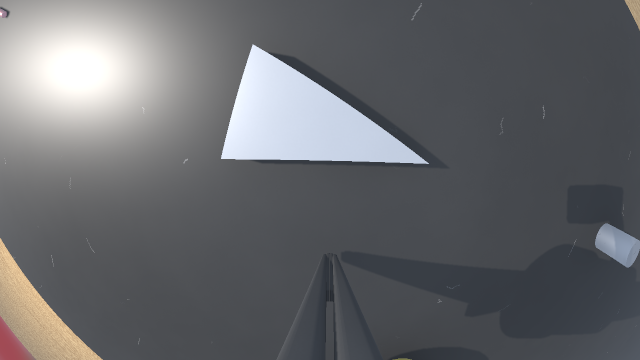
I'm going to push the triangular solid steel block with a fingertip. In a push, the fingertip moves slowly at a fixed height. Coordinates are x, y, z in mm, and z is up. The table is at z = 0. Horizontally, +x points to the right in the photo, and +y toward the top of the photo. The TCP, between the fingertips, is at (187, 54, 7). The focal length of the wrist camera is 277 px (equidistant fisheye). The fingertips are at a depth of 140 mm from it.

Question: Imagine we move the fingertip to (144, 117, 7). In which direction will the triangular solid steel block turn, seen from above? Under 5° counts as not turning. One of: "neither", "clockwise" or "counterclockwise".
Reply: clockwise
